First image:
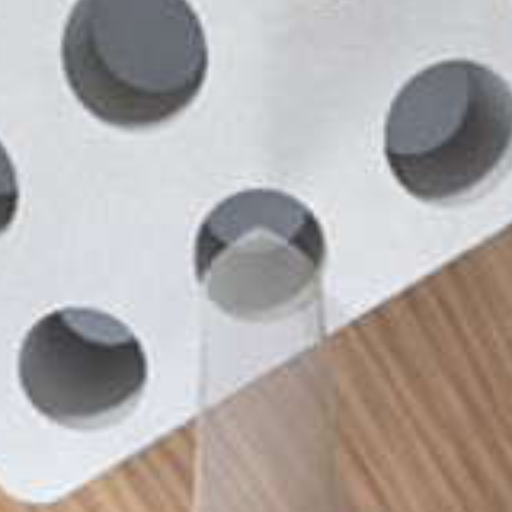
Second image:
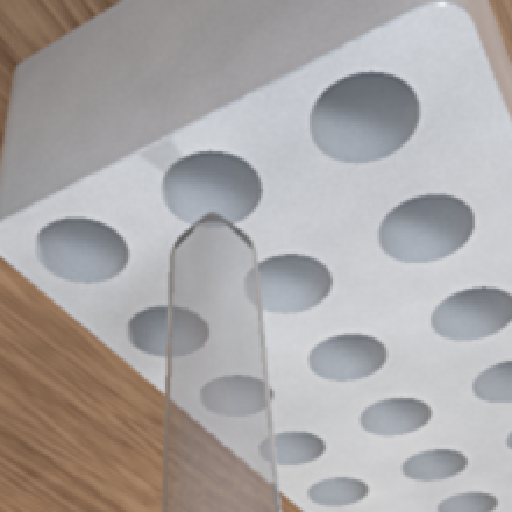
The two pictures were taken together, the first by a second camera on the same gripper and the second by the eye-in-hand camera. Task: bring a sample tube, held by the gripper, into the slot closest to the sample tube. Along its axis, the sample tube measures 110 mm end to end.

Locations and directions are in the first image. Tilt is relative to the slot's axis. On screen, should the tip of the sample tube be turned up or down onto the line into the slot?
down
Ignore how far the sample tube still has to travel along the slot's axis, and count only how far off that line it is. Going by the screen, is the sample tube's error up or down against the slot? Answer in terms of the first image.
The error is up on the screen.
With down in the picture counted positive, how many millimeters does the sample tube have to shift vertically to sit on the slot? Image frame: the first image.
4 mm
